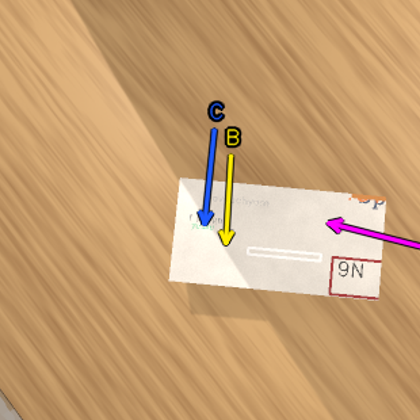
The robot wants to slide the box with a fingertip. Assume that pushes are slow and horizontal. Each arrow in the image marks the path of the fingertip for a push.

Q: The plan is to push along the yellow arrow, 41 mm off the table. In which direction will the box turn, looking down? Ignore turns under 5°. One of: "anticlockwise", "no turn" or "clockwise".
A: anticlockwise
